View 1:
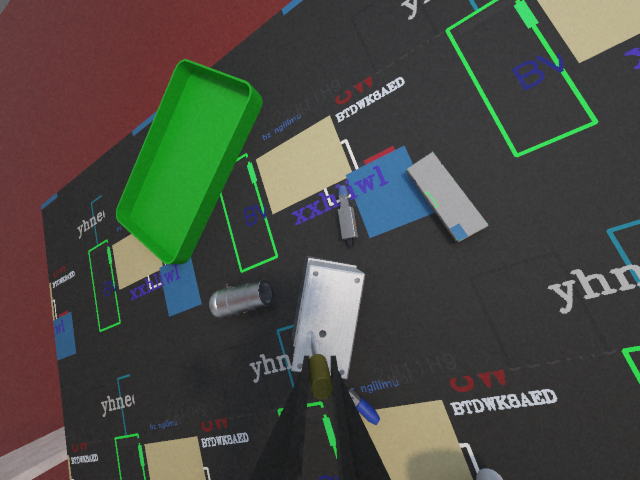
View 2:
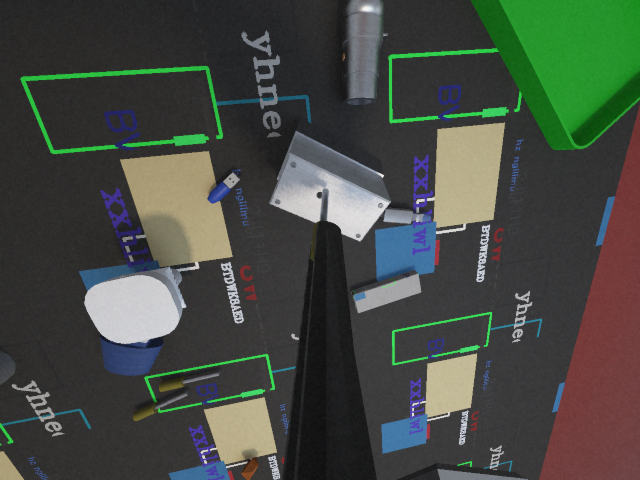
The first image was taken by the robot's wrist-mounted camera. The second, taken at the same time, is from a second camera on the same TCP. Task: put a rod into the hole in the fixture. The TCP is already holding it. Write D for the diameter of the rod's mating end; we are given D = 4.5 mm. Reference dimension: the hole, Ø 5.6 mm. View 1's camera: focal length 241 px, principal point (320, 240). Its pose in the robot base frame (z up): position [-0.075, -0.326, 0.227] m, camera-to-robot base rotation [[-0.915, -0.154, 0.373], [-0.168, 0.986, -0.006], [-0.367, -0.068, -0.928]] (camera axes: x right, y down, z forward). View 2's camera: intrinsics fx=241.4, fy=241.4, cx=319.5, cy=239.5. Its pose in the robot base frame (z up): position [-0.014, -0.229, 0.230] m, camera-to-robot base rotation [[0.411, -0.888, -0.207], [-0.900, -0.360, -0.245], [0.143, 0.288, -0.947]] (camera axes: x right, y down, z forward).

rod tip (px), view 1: (312, 335)
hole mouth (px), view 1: (322, 333)
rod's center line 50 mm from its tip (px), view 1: (319, 375)
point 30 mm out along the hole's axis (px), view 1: (325, 353)
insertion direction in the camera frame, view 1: [-0.04, 0.00, 1.00]
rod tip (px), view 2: (325, 191)
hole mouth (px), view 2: (320, 195)
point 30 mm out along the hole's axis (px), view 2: (318, 218)
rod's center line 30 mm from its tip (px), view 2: (323, 218)
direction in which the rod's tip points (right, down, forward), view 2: [0.06, -0.67, 0.74]
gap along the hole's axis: 7.1 mm
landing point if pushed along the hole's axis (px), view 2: (325, 186)
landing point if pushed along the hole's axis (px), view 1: (312, 331)
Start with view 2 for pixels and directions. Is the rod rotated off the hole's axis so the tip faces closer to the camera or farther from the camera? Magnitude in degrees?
closer, 4 deg
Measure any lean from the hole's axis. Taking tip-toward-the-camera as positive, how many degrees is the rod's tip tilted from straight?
4 degrees
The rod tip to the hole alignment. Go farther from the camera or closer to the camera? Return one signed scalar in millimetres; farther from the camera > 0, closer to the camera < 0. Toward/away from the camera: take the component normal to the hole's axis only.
7.0
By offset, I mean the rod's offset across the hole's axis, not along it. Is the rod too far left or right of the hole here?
right
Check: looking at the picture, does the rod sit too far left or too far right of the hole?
Too far right
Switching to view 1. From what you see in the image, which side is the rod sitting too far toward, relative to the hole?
The left
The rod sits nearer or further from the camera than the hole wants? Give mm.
Nearer, 2.5 mm.
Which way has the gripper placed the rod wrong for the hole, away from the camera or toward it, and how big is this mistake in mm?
Toward the camera, 2.5 mm.
